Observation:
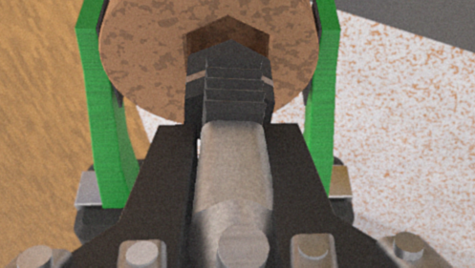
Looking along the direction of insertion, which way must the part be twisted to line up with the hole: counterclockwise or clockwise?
counterclockwise
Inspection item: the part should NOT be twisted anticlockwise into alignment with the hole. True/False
False
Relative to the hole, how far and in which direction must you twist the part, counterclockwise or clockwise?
Twist it 5° counterclockwise.
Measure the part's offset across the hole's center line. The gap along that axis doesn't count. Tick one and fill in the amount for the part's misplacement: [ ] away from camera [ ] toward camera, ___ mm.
Away from camera, 3.3 mm
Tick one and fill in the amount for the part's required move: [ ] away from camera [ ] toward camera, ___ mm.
Toward camera, 3.3 mm
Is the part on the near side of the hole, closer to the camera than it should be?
No
